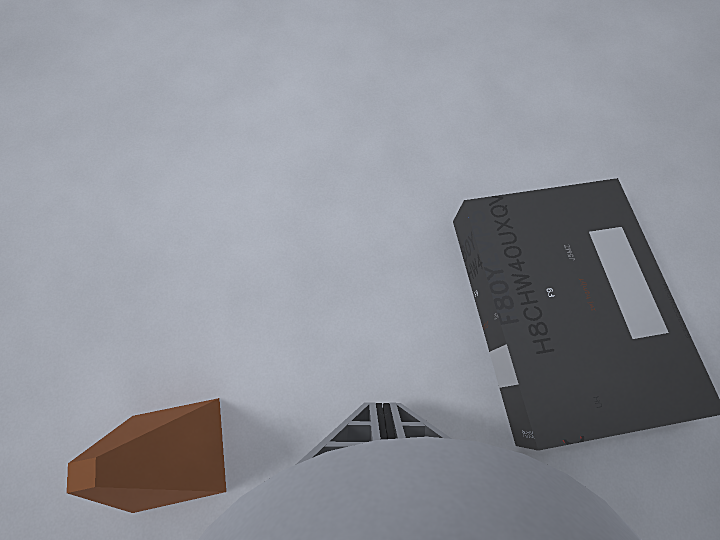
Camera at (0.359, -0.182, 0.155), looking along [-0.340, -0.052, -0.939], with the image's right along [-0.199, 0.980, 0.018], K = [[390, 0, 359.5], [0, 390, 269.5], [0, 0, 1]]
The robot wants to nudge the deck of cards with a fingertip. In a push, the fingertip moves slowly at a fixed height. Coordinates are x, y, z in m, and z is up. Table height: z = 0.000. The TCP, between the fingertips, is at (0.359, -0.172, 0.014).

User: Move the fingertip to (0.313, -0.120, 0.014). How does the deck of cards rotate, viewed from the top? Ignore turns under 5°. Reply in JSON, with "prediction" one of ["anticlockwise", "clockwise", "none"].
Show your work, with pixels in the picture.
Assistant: The push goes from (382, 419) to (542, 319).
In the picture, it goes mostly right.
The center of mass is at (569, 303). Projected to the push's height, it's at (576, 300).
The push's line passes through the center of mass.
Pushing right, through the center of mass, slides it with almost no turn.
Answer: {"prediction": "none"}

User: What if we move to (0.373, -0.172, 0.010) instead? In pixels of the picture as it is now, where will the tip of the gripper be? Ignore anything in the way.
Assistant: (375, 463)

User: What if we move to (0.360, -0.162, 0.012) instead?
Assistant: (411, 427)
